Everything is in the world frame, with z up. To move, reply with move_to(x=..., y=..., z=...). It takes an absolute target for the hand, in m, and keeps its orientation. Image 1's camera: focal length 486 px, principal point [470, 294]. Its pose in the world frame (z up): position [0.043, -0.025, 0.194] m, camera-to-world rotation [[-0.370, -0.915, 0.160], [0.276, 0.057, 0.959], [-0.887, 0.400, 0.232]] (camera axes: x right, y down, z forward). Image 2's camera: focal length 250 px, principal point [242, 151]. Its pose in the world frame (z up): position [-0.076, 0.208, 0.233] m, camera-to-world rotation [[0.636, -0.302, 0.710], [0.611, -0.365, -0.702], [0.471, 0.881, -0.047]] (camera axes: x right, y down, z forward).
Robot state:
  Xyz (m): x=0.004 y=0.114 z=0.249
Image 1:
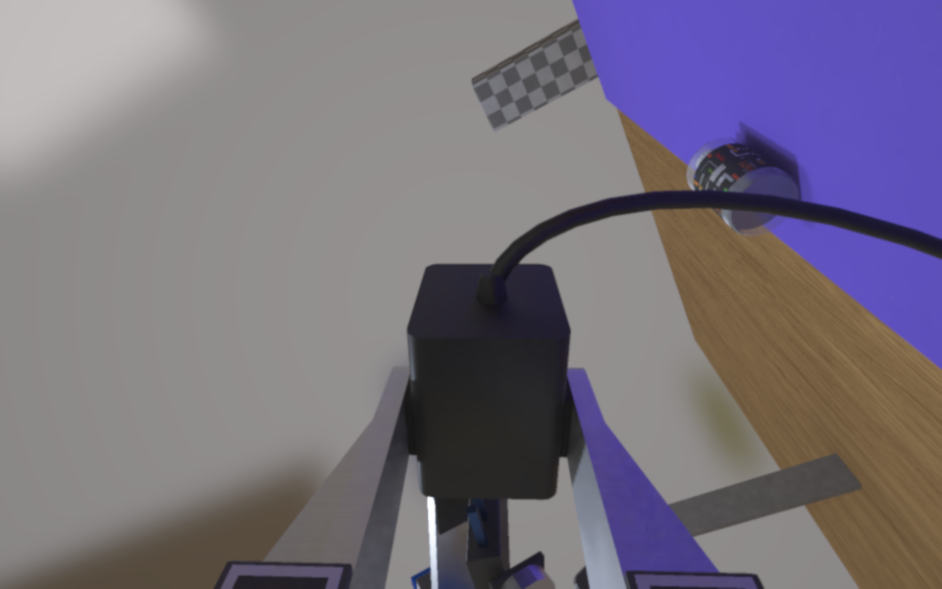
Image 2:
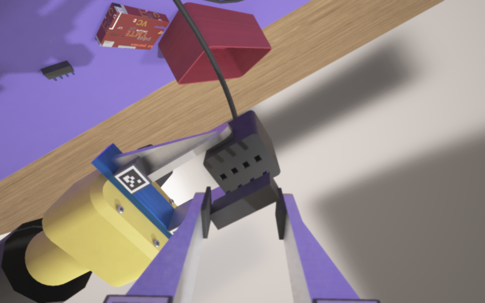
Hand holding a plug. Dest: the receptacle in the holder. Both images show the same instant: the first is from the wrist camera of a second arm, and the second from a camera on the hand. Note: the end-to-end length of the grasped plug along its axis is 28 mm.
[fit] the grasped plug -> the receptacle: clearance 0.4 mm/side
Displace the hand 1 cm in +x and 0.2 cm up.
move_to(x=0.014, y=0.114, z=0.251)
